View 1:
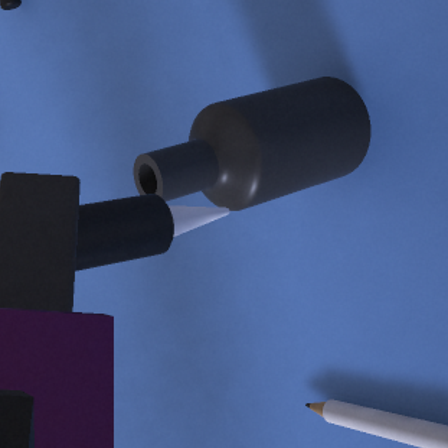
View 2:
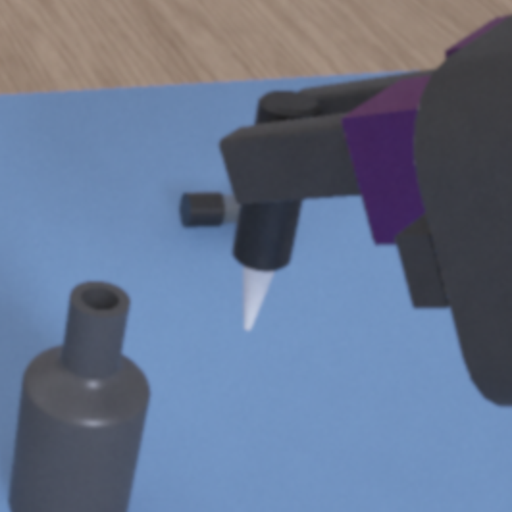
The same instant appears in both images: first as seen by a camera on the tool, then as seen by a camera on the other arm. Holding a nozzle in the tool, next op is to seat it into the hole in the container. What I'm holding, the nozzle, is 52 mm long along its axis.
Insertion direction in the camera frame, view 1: [0.88, -0.28, 0.37]
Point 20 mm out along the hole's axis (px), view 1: (79, 199)
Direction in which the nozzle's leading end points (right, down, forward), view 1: [0.91, -0.17, 0.37]

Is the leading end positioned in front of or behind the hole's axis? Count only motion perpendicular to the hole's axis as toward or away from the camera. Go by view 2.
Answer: In front

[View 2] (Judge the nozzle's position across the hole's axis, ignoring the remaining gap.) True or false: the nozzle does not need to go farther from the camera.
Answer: False
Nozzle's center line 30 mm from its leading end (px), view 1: (99, 234)
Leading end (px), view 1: (227, 211)
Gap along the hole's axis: 1 mm
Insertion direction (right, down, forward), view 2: [-0.07, 0.78, 0.63]

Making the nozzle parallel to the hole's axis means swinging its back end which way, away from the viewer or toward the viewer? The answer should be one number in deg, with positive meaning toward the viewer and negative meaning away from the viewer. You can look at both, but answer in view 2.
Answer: 6

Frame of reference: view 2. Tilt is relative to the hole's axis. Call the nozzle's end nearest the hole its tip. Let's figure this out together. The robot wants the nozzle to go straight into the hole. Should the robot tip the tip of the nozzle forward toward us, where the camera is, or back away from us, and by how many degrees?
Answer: Back away from us, 6 degrees.
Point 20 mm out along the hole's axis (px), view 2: (112, 222)
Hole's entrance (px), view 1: (147, 179)
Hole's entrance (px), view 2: (100, 298)
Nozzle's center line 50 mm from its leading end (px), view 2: (289, 107)
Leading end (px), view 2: (247, 328)

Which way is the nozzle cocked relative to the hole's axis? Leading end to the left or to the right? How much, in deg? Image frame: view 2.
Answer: Right, 2°

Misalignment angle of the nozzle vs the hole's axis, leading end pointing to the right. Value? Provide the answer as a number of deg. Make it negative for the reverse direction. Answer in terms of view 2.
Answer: 2
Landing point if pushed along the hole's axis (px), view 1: (232, 209)
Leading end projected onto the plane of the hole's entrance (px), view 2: (246, 333)
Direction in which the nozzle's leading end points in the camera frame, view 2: [-0.05, 0.84, 0.53]

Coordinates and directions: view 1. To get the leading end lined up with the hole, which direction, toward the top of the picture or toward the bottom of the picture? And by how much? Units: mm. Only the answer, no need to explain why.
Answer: Up, 12 mm

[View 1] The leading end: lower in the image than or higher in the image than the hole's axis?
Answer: Lower
